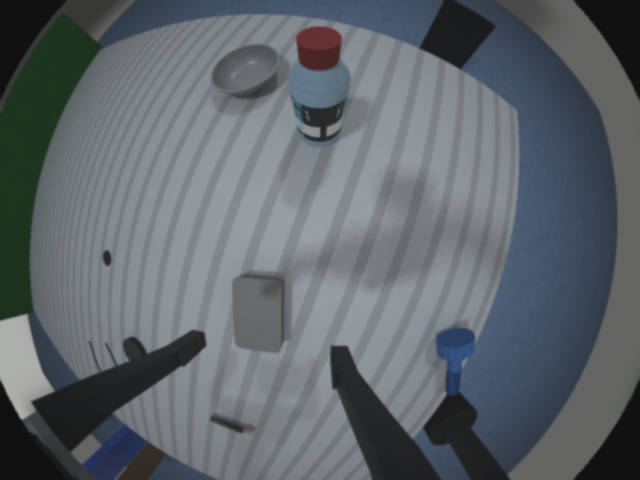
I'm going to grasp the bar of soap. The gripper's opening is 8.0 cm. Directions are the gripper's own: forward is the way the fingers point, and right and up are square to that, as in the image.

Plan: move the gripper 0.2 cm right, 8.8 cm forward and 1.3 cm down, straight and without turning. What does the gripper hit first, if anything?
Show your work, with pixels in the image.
Path of the gripper's tip: (263, 348) to (287, 318)
Height above the table: 10.4 cm to 1.5 cm
After 8.2 cm, a finger hits the bar of soap at (246, 312).
Answer: The bar of soap

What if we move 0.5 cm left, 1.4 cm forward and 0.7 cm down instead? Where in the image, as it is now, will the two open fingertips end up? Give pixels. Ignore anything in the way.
(210, 338) and (321, 351)

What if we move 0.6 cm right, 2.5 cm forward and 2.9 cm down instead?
(231, 359) and (334, 368)

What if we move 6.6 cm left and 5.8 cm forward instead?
(177, 302) and (250, 313)

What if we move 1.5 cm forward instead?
(215, 330) and (329, 341)

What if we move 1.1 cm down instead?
(208, 353) and (329, 367)

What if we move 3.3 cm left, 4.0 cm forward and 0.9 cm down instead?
(196, 322) and (285, 335)

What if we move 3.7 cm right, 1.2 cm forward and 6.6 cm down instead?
(269, 409) and (372, 411)
